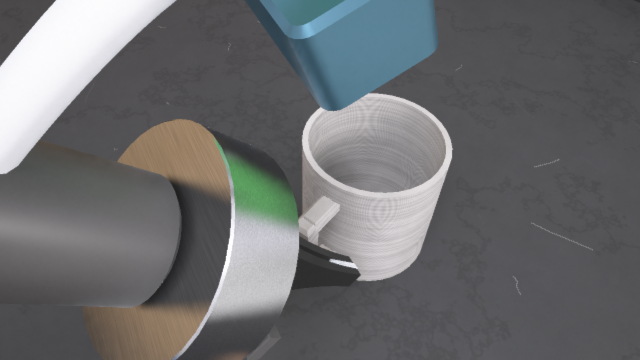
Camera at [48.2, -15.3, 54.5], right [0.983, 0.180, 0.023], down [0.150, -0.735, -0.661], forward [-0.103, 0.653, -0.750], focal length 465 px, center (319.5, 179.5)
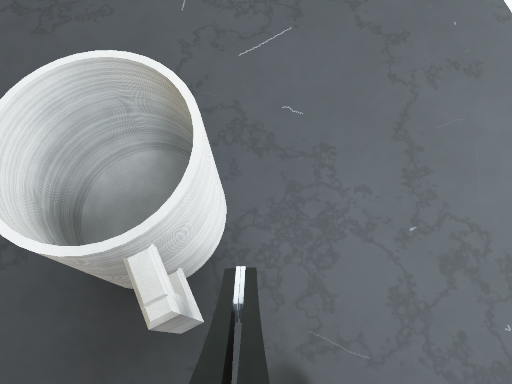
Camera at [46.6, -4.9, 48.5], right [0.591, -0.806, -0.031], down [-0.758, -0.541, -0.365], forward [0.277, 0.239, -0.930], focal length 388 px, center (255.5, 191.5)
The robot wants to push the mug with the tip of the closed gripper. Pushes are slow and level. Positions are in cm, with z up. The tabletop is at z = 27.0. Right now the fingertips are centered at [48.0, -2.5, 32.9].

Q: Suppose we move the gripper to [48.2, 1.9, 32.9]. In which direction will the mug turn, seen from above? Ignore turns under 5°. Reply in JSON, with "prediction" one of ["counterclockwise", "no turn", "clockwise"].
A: {"prediction": "no turn"}

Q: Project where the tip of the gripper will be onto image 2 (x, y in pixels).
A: [161, 212]

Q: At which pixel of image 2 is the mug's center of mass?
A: [135, 201]

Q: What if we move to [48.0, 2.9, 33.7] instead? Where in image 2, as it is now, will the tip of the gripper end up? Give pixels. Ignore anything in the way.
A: [135, 195]

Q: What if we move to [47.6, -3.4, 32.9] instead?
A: [254, 299]
